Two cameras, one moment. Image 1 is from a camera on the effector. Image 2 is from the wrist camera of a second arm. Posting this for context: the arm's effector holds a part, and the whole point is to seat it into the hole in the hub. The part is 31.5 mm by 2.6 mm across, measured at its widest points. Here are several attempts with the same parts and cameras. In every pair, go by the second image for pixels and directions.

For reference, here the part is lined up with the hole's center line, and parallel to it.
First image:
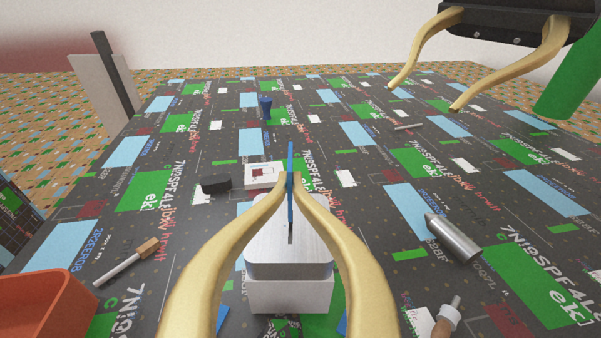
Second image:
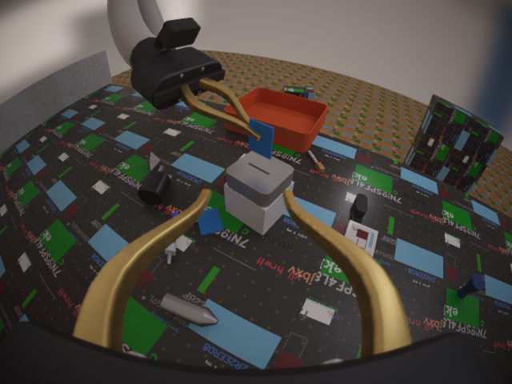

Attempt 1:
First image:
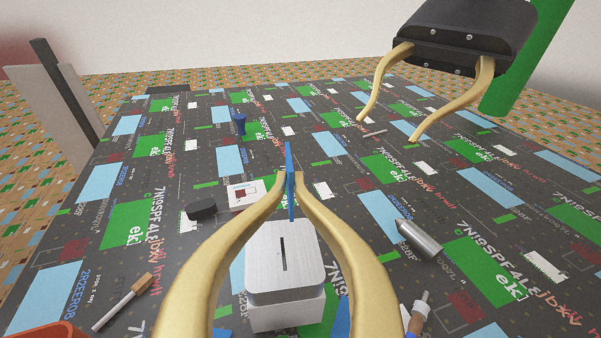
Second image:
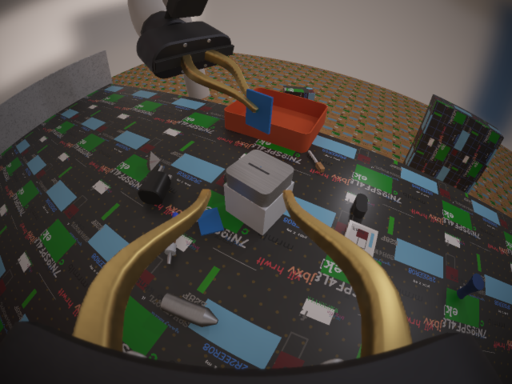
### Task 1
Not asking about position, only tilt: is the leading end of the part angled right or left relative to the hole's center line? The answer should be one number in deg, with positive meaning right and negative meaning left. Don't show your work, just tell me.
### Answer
-1
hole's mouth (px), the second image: [258, 168]
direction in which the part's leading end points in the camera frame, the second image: [-0.05, 0.70, 0.71]
